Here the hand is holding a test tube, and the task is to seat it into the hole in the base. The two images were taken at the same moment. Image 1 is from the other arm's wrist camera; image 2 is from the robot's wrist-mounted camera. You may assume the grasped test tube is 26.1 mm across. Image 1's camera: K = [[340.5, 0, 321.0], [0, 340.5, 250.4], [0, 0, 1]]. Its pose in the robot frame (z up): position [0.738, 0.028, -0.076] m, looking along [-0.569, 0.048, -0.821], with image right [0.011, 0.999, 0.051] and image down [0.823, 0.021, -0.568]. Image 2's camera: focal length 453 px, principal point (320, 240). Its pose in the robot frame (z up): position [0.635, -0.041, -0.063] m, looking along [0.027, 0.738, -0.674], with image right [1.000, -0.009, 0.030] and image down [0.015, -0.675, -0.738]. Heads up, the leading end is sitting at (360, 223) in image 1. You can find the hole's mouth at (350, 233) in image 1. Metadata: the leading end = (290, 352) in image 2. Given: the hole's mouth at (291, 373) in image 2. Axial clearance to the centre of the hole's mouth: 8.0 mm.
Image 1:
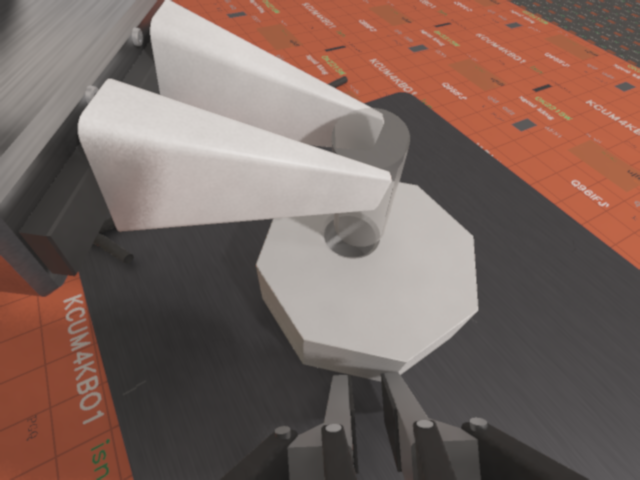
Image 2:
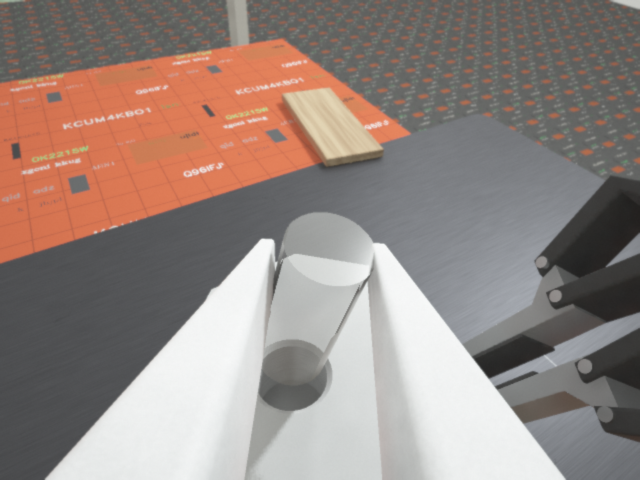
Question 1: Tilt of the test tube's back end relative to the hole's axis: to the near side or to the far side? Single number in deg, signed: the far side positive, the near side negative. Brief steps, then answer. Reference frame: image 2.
Leading end at (290, 352)
50 mm back along its center line: (321, 272)
If it were straight, that would be at (288, 257)
The difference has a component of 13.6 px to the near side
At about 2.43 px/mm, that's 13.6 / 2.43 = 5.6 mm
Its back end leans asin(5.6 / 50) = 6° that way, so its leading end points to the far side
Answer: -6

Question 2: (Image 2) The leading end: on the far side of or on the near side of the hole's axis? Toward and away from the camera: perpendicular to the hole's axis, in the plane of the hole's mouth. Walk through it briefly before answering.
Image 2: leading end at (290, 352), hole at (291, 373)
Image 1: leading end at (360, 223), hole at (350, 233)
Let g be the gap along the axis, d the offset away from image 2's camera, and s the offset to the right in image 2
s ≈ 0.0 mm
In image 2 it looks 7.6 mm out along the axis: 0.52 g + 0.86 d = 7.6
In image 1 it looks 3.9 mm across the axis (right is positive): 0.96 d + 0.27 s = 3.9
Solving: g = 7.9 mm, d = 4.1 mm
Answer: Far side

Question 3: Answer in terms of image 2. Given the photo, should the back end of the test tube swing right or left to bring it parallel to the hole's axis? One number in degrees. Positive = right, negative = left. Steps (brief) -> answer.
Leading end at (290, 352)
50 mm back along its center line: (321, 272)
If it were straight, that would be at (288, 257)
The difference has a component of 31.9 px right
At about 3.39 px/mm, that's 31.9 / 3.39 = 9.4 mm
Its back end leans asin(9.4 / 50) = 11° that way, so its leading end points left
Answer: -11
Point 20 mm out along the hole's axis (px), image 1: (355, 207)
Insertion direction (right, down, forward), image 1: [-0.05, 0.57, 0.82]
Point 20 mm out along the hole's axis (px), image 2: (290, 343)
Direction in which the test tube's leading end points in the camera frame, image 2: [-0.22, 0.65, 0.73]
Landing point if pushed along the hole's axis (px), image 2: (291, 364)
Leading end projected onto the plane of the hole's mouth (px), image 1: (357, 233)

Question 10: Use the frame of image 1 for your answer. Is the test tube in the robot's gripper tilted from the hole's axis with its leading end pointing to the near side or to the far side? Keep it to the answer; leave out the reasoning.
Far side

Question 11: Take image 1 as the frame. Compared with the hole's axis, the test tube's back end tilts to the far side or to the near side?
Near side
